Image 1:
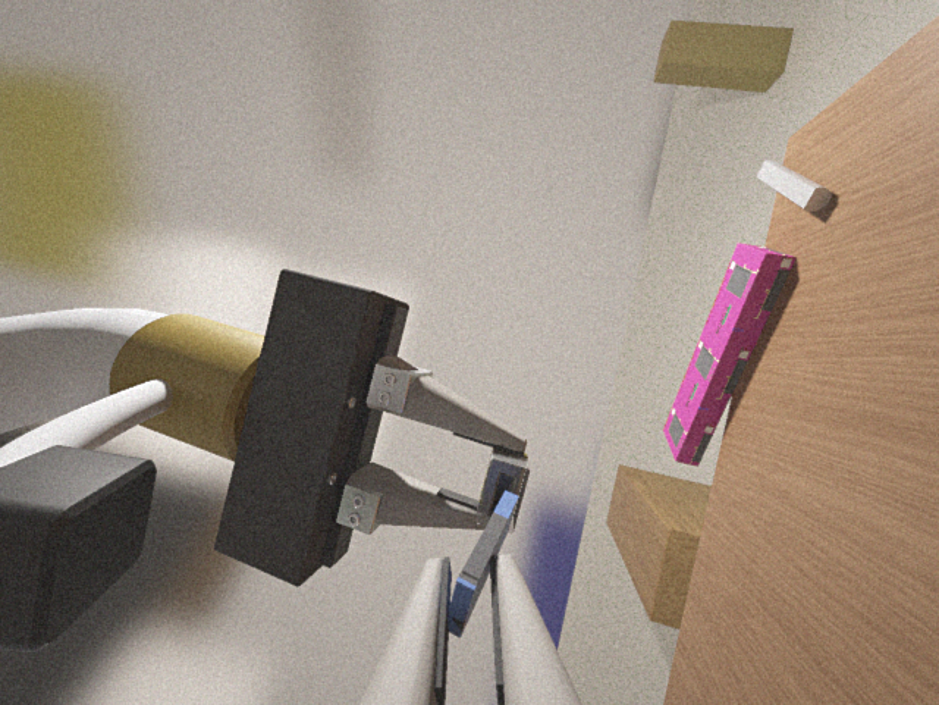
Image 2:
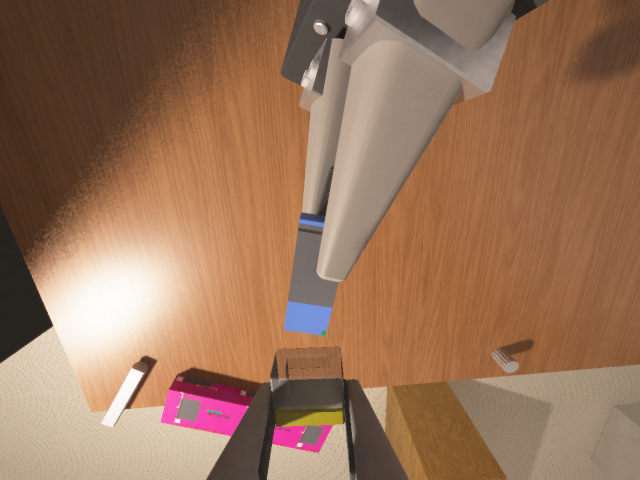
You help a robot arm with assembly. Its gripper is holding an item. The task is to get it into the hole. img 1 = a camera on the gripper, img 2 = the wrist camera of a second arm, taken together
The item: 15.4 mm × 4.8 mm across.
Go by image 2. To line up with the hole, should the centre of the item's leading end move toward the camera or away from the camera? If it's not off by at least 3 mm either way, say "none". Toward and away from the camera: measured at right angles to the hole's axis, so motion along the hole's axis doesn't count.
none

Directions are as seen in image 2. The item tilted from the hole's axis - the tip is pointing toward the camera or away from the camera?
Away

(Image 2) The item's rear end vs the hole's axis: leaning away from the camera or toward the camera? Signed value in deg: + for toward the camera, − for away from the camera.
13.5

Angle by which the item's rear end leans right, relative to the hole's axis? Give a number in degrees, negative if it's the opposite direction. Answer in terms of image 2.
10.9

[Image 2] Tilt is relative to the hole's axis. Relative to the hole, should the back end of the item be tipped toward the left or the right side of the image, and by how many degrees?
Toward the left side, 10.9 degrees

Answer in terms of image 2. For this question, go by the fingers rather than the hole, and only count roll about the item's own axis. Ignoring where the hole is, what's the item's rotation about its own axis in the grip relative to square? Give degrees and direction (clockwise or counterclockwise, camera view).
18.6° clockwise

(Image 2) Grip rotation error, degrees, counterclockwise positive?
-18.6°
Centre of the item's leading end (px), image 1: (506, 511)
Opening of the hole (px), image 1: (502, 496)
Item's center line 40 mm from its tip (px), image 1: (465, 595)
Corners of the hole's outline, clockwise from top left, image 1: (500, 474), (514, 478), (503, 518), (489, 514)
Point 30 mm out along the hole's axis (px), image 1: (500, 533)
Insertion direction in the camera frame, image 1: [0.11, -0.01, 0.99]
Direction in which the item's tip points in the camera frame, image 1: [0.36, -0.16, 0.92]
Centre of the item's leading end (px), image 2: (305, 328)
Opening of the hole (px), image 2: (307, 360)
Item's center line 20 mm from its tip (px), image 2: (313, 286)
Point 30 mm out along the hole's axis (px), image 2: (302, 289)
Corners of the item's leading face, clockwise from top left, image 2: (285, 320), (325, 326), (325, 336), (283, 330)
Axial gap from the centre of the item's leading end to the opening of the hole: 12.8 mm
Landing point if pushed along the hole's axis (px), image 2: (307, 357)
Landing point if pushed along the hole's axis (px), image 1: (507, 497)

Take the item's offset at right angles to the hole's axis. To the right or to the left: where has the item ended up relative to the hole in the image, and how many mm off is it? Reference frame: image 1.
To the right, 2.0 mm

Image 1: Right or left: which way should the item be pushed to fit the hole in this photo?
It should be pushed to the left.
